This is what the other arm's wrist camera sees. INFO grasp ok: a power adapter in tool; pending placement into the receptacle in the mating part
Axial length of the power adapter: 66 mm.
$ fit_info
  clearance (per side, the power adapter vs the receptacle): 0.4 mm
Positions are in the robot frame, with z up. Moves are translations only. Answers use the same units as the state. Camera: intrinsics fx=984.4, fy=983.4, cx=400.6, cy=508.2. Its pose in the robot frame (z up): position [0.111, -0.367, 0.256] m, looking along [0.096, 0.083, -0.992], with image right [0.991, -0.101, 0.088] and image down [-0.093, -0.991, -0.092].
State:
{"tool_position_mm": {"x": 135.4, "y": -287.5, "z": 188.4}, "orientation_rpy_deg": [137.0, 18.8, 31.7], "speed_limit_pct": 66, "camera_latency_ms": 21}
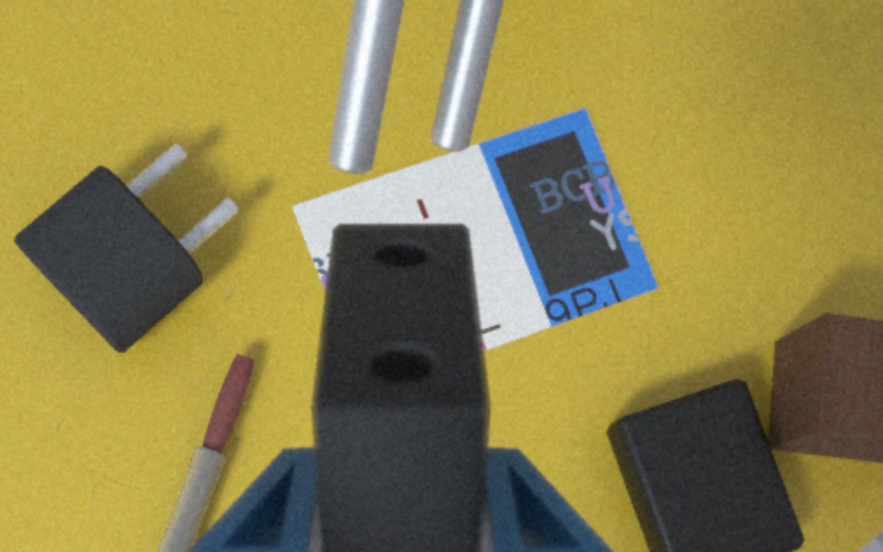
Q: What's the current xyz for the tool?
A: {"x": 135.4, "y": -287.5, "z": 188.4}

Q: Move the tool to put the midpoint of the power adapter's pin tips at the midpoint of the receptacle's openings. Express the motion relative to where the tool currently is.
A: {"x": -3.4, "y": -19.6, "z": 14.4}
